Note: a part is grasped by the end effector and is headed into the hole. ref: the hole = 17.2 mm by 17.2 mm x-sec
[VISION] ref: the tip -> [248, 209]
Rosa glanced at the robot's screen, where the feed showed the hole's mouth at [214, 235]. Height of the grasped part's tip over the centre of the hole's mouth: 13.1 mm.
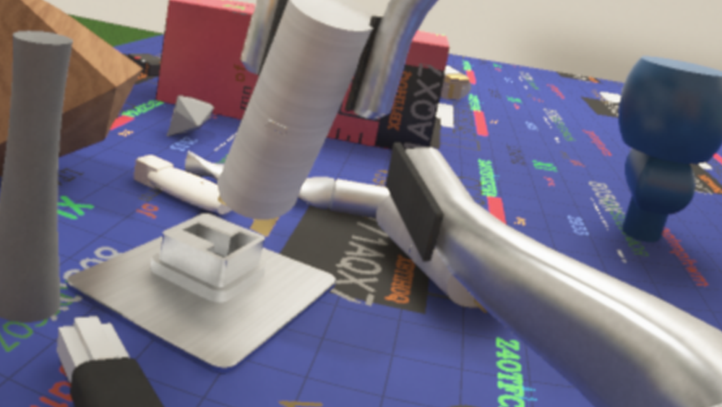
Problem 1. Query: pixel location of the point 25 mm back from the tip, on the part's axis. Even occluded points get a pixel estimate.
[284, 127]
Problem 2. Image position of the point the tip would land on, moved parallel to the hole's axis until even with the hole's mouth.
[239, 253]
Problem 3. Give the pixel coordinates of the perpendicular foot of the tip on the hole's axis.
[222, 192]
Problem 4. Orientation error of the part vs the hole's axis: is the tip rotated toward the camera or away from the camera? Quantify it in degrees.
10° away
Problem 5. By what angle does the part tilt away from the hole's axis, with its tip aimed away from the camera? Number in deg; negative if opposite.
+10
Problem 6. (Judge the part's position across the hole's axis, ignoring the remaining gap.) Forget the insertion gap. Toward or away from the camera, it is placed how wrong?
Too much toward the camera
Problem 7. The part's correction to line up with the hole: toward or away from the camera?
Away
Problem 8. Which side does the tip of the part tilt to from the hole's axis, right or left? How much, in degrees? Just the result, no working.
12° left
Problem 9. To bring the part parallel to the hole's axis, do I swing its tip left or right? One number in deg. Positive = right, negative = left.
+12
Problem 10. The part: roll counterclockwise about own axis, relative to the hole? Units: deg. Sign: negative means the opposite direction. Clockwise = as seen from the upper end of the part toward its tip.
+15
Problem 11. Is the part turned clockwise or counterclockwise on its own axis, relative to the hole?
counterclockwise
